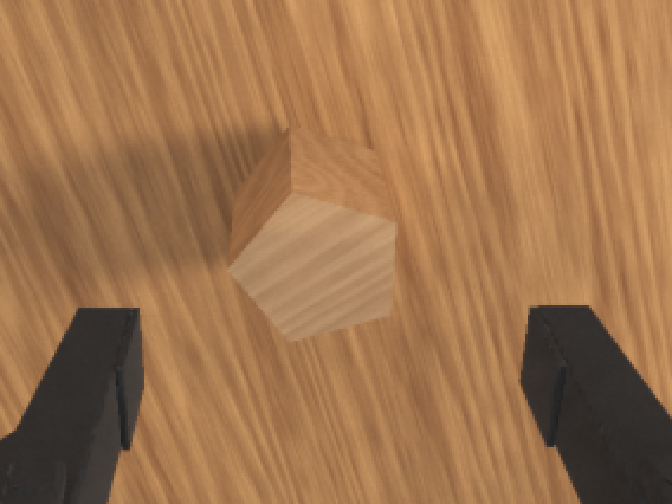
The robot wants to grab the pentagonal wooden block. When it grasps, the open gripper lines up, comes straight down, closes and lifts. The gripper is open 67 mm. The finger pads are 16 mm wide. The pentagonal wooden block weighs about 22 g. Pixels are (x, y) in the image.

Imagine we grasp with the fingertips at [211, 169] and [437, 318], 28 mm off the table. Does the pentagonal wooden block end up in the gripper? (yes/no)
yes
